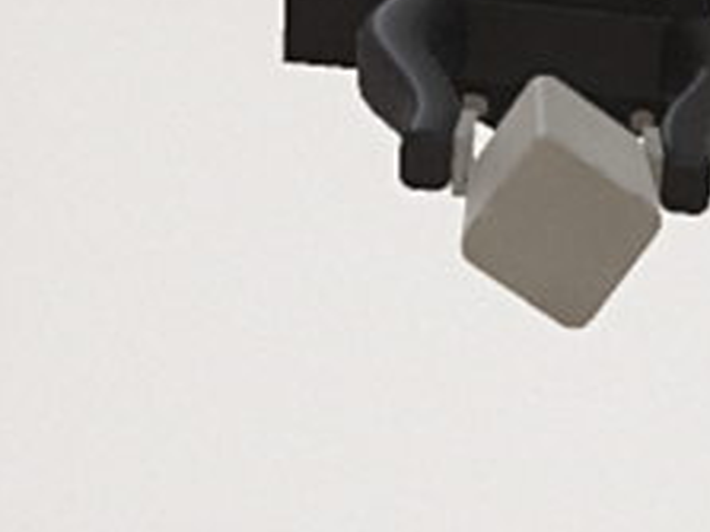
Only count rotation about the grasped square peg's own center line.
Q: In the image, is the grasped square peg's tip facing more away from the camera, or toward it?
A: Toward
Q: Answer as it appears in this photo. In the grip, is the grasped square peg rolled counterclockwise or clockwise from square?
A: Clockwise
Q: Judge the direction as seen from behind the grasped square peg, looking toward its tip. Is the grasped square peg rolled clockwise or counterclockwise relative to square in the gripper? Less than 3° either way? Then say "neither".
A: Counterclockwise
